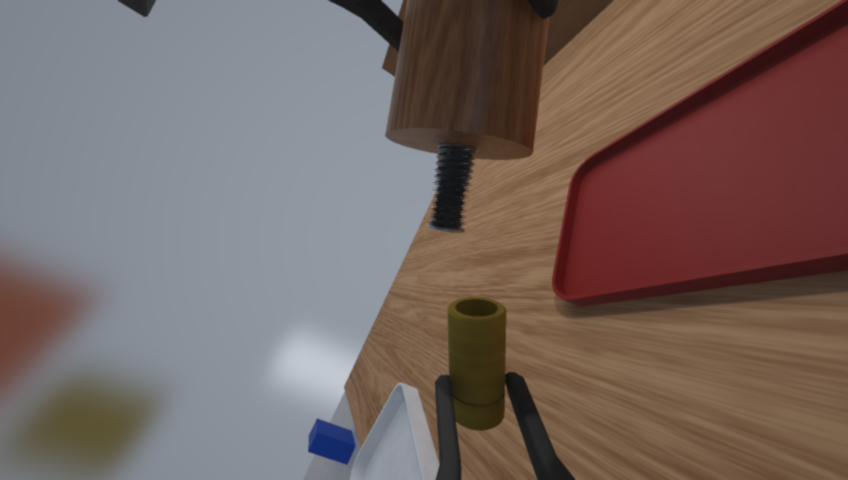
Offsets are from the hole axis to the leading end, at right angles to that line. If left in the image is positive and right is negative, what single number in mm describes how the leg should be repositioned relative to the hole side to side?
-6.0 mm
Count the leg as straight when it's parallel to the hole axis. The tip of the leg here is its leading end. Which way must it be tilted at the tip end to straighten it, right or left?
right
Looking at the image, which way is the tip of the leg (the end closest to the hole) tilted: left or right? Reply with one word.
left
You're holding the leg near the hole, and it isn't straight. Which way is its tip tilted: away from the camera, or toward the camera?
toward
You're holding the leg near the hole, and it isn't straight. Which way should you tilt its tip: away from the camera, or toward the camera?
away
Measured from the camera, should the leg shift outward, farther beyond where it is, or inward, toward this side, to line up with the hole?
Inward
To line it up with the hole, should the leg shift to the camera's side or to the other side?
the camera's side
